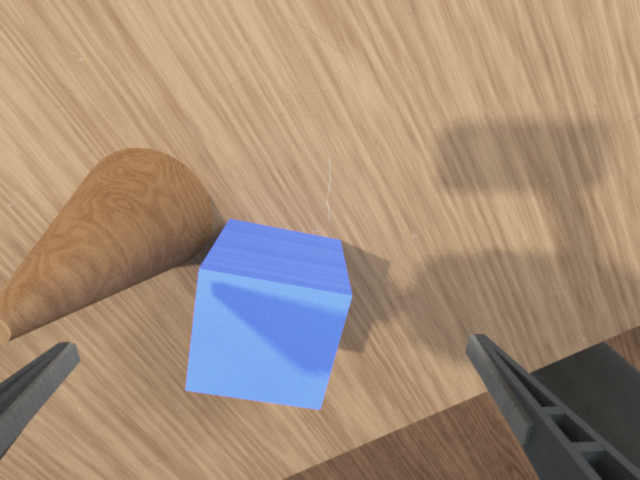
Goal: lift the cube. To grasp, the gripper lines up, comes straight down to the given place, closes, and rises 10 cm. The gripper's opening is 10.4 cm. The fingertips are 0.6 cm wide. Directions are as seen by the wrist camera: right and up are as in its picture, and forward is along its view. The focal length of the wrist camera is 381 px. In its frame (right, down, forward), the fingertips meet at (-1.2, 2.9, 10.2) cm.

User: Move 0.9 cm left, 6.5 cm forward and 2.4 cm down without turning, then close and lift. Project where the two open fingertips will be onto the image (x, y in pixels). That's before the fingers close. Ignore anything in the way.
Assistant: (152, 361) and (389, 356)

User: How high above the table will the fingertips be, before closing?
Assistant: 6.9 cm

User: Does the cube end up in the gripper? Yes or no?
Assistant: No
